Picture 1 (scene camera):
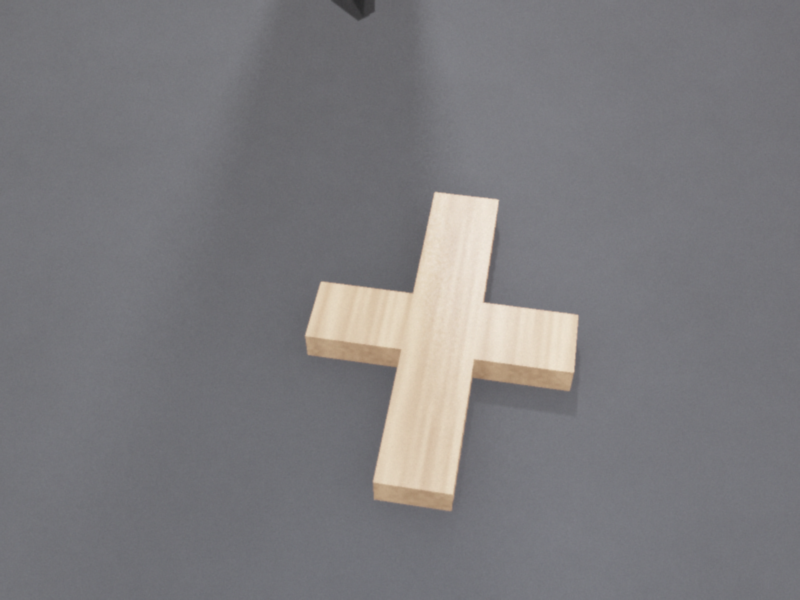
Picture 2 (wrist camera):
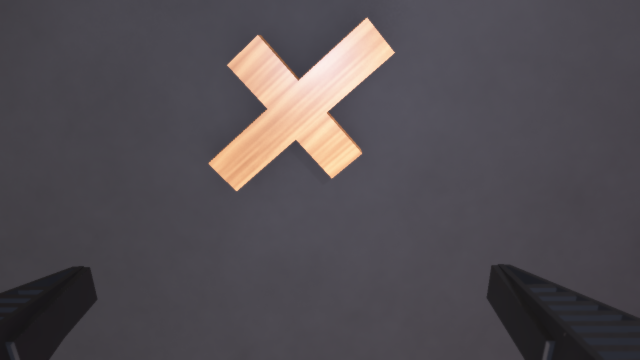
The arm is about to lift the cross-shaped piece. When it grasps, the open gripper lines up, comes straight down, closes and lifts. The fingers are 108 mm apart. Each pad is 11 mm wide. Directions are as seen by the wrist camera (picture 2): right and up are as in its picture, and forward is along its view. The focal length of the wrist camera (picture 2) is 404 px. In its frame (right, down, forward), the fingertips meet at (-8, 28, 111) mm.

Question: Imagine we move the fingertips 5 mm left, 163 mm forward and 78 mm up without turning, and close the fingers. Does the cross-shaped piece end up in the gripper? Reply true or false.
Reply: true

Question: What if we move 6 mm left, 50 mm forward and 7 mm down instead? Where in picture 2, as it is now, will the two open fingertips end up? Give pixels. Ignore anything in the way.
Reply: (149, 269) and (419, 267)

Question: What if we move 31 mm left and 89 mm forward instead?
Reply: (133, 237) and (351, 235)
